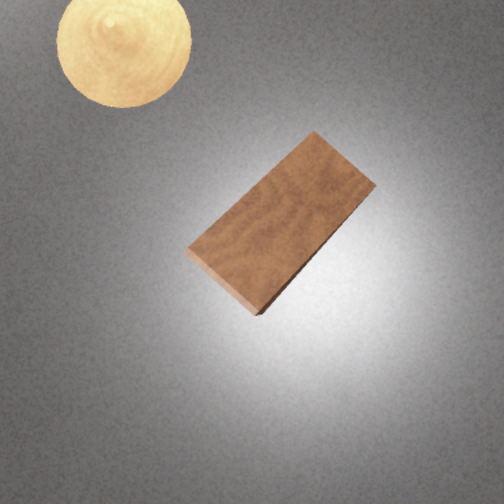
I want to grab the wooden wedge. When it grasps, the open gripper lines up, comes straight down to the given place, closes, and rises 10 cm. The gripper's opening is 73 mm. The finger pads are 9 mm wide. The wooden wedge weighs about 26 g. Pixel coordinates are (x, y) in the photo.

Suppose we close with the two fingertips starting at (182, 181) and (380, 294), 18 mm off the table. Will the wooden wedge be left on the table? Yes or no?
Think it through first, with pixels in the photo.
Way in: clear.
The fingers overlap it by 20 mm from their tips.
Width at the pads: 29 mm
Once gripped, the pads press on it about 10° from head-on.
Weight: about 26 g
Center of mass: (269, 238), 2 mm horizontally from the middle of where it's gripped
The pads can hold that.
Answer: No
